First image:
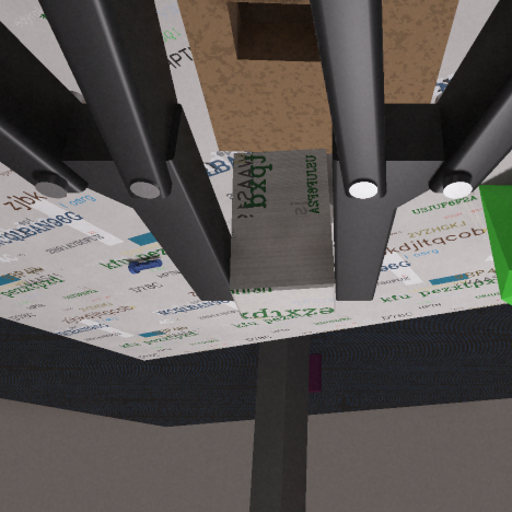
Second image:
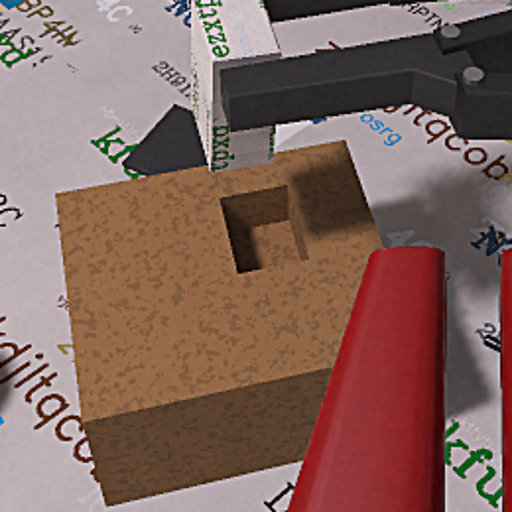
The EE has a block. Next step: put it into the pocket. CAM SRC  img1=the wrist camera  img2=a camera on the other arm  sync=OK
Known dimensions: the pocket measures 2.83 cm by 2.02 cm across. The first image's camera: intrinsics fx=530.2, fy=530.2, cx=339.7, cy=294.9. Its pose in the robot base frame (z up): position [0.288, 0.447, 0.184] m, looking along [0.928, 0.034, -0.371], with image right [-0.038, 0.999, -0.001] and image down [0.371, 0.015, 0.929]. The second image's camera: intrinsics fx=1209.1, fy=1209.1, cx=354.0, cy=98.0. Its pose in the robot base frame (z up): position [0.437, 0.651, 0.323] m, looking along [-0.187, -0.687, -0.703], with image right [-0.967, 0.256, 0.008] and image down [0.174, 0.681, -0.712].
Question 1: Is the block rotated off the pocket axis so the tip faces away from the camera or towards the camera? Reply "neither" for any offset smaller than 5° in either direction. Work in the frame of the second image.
neither
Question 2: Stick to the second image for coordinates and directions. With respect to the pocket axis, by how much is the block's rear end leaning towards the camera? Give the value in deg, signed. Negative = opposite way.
3
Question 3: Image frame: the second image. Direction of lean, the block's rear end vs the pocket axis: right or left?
right
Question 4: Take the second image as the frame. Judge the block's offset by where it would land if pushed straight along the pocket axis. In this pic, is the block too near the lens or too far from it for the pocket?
Too near
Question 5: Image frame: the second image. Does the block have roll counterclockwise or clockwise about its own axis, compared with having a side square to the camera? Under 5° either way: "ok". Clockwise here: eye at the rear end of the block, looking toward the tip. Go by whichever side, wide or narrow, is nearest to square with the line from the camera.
counterclockwise
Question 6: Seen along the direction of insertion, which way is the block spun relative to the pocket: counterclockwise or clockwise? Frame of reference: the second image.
It's spun counterclockwise.
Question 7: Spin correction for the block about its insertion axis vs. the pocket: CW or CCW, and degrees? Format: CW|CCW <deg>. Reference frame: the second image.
CW 2
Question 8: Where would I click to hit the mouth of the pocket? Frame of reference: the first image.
[281, 33]
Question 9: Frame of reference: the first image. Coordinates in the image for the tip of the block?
[282, 169]
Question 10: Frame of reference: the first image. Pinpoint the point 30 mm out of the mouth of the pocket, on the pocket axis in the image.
[276, 116]
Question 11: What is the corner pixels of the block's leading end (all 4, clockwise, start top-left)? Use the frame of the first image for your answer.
[236, 153], [323, 148], [325, 183], [245, 187]
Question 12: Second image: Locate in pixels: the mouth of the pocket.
[263, 228]
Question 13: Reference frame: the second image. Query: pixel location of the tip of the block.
[231, 134]
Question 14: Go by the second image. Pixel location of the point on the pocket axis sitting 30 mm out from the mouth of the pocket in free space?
[258, 156]
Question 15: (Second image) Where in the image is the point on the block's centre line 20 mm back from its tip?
[233, 80]
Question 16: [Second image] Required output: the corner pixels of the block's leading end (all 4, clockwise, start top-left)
[194, 106], [248, 97], [269, 163], [212, 172]
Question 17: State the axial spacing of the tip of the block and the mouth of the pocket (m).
0.0421
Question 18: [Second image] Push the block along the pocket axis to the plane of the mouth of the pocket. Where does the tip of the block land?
[240, 237]
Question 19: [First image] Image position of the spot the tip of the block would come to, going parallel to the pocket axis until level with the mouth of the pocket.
[288, 52]
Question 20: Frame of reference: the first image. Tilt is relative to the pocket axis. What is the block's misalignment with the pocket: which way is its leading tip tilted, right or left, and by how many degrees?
Left, 3 degrees
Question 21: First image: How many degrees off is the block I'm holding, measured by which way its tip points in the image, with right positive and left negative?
-3°
